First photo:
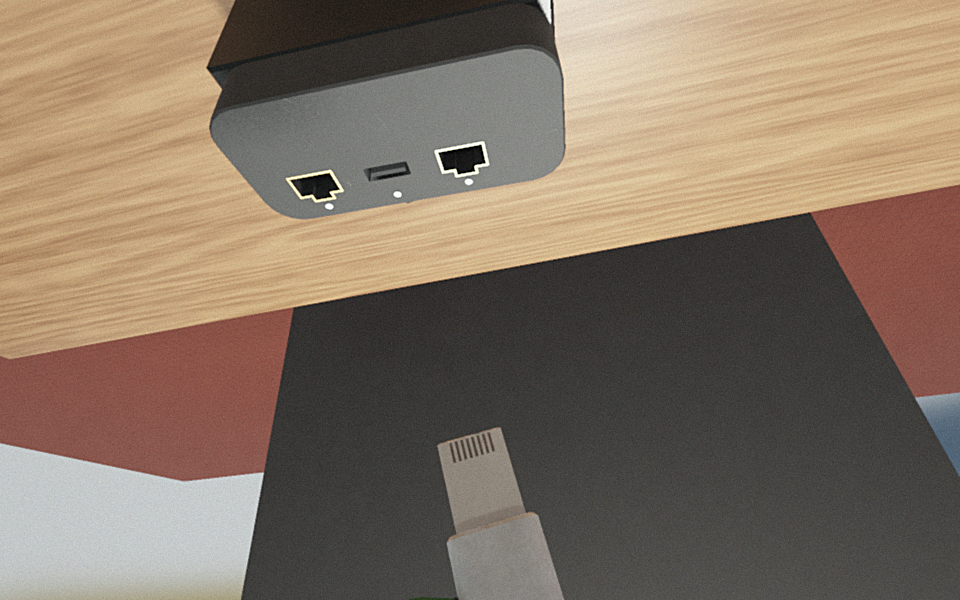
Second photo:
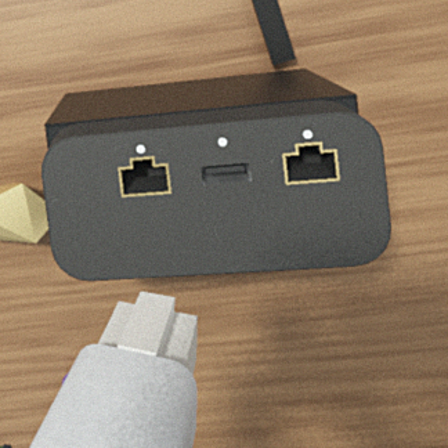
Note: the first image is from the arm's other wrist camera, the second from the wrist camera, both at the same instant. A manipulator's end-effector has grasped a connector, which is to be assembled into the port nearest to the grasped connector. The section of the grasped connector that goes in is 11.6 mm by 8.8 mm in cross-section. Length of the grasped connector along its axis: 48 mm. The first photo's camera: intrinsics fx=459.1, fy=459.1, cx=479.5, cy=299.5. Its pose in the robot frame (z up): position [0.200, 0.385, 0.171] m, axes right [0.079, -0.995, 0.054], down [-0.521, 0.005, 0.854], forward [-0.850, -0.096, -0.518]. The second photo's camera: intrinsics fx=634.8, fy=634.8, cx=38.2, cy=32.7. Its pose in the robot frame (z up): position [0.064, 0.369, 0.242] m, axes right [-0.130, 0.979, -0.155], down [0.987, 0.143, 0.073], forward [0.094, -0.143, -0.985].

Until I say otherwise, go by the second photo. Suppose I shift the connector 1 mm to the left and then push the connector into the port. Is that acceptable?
Not yet. Tilt the connector's tail end 12 degrees to the right, pivoting on its tip. Turn it 8 degrees anticlockwise, as seen from its tail end. Then make that move, and guide it straight in.

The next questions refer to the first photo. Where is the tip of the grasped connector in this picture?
(470, 440)

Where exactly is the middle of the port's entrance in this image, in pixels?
(462, 157)

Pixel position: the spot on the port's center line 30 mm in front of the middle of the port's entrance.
(466, 247)

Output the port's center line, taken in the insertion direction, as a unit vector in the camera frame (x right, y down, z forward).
[-0.05, -0.85, 0.52]

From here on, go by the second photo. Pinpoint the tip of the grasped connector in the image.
(157, 328)

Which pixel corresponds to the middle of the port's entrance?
(144, 180)

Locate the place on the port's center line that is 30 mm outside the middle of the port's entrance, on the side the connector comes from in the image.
(145, 221)

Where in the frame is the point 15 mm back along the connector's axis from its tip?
(135, 391)

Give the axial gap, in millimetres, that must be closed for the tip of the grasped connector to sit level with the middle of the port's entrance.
74 mm

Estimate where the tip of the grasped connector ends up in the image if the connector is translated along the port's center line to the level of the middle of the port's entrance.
(149, 179)

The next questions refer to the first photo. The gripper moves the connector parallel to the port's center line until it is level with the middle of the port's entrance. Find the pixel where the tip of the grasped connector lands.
(458, 159)

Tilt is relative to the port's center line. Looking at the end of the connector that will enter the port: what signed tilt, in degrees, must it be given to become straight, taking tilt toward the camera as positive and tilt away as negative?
2°

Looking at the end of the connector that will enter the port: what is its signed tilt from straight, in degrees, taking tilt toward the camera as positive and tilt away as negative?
-2°
